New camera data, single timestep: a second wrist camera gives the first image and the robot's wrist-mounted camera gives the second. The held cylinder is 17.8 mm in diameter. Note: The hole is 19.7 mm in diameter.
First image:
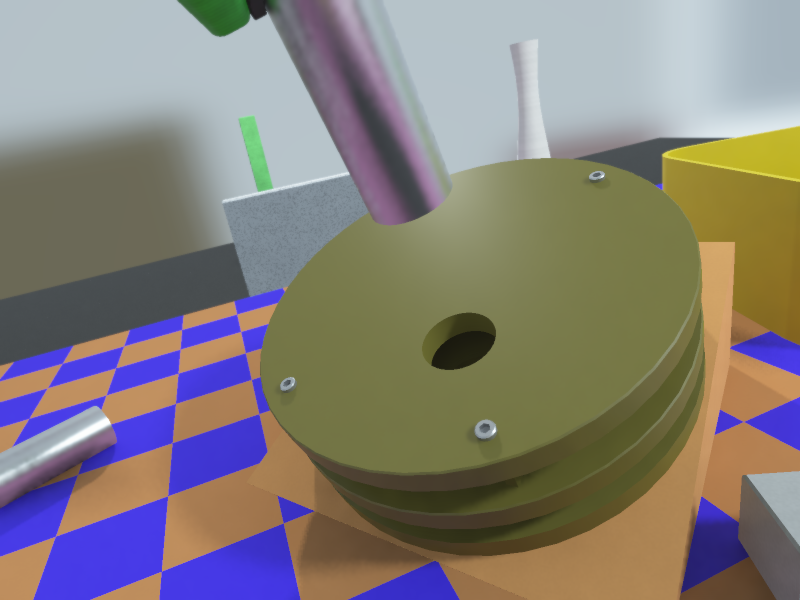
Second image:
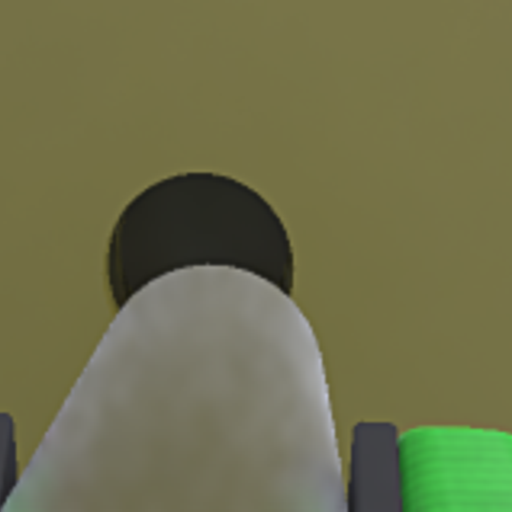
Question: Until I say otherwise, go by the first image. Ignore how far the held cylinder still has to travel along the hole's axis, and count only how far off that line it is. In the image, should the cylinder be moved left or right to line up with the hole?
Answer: Left
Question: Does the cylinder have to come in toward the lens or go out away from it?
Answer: out
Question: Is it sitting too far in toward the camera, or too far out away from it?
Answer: Too far in toward the camera
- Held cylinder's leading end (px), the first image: (410, 198)
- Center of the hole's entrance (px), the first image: (458, 340)
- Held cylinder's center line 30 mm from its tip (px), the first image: (345, 51)
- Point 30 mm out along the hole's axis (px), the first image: (417, 248)
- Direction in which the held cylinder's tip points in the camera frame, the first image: [0.38, 0.71, 0.59]
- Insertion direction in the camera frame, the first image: [0.37, 0.72, 0.59]
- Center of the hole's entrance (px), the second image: (198, 270)
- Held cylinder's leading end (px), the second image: (209, 383)
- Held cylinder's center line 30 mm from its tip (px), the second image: (192, 477)
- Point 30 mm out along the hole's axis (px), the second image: (187, 316)
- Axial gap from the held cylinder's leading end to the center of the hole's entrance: 43.1 mm
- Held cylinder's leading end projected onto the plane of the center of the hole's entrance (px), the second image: (219, 302)
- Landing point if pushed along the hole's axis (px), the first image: (471, 340)
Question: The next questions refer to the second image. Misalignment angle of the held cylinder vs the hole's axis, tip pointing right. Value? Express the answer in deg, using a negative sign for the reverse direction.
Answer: +1
